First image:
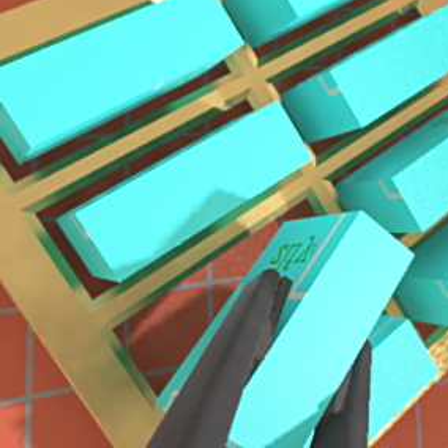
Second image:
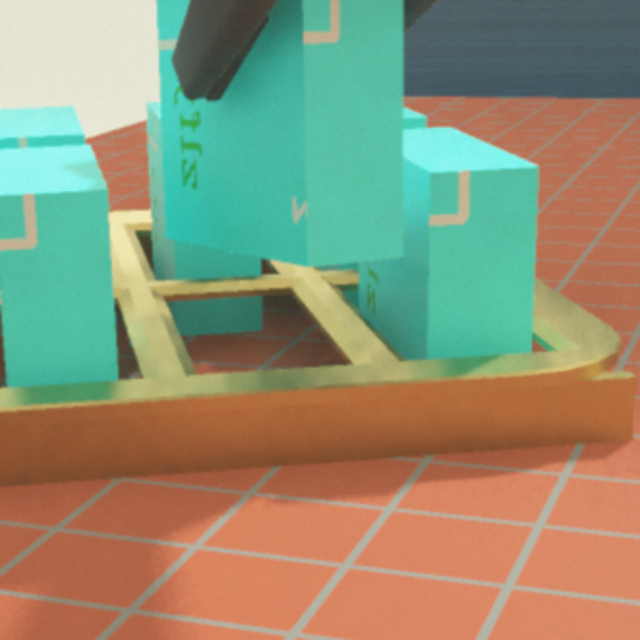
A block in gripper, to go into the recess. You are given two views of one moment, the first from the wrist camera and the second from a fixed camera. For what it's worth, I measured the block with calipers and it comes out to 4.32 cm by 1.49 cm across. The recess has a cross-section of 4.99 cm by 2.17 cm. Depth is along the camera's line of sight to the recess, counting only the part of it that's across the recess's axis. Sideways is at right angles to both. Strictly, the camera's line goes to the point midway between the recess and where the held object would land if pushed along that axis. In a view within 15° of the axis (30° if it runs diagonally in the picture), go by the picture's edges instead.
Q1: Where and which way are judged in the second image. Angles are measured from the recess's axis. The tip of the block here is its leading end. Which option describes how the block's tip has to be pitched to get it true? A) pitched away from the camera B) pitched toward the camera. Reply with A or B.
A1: A
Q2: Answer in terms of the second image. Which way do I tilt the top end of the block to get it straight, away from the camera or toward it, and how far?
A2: Toward the camera, 4.6 degrees
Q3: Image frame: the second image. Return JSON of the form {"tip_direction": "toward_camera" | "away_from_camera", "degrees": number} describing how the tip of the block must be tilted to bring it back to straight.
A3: {"tip_direction": "away_from_camera", "degrees": 4.6}
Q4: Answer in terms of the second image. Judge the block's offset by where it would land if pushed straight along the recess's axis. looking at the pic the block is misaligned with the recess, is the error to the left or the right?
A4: to the right
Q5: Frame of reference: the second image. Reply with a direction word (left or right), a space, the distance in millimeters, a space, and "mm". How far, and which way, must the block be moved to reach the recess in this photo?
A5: left 4.0 mm
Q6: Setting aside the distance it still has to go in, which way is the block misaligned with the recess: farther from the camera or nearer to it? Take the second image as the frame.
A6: Nearer
